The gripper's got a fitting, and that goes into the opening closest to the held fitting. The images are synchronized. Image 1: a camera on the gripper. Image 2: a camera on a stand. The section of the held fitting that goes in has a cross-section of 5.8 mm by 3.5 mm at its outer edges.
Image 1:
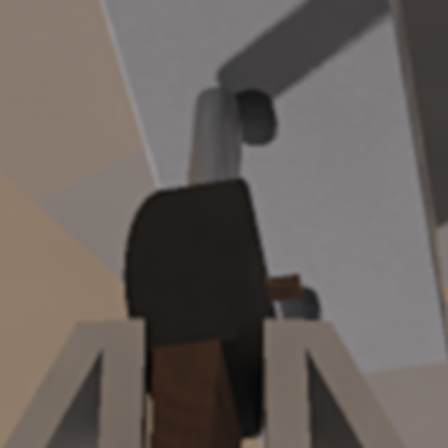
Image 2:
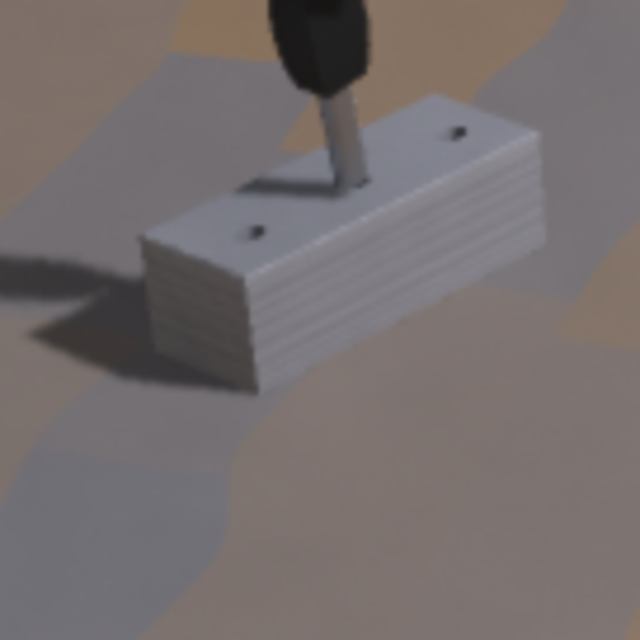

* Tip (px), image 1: (218, 116)
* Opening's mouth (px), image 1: (254, 118)
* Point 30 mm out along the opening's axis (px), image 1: (255, 384)
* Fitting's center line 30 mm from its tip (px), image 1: (203, 344)
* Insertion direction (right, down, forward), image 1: [0.02, -0.70, 0.71]
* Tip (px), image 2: (352, 180)
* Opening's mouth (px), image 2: (352, 183)
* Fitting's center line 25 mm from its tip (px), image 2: (320, 28)
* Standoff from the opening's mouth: 2.0 mm
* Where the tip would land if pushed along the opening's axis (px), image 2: (353, 192)
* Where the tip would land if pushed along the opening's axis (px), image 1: (219, 101)

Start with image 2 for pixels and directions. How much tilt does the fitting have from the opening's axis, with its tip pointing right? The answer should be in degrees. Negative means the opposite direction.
6

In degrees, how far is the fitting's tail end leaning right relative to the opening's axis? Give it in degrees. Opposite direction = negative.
-6

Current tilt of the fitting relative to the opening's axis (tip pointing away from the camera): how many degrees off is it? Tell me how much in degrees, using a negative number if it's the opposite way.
5

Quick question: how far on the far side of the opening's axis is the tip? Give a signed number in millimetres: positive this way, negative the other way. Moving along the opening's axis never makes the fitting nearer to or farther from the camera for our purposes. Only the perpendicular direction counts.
-3.3

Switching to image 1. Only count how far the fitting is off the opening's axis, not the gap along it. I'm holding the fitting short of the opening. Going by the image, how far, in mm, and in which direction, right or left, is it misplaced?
2.9 mm, left

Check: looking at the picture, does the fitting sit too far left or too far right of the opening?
Too far left

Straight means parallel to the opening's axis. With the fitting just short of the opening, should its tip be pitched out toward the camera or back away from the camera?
Out toward the camera

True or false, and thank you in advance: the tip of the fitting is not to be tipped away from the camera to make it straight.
True
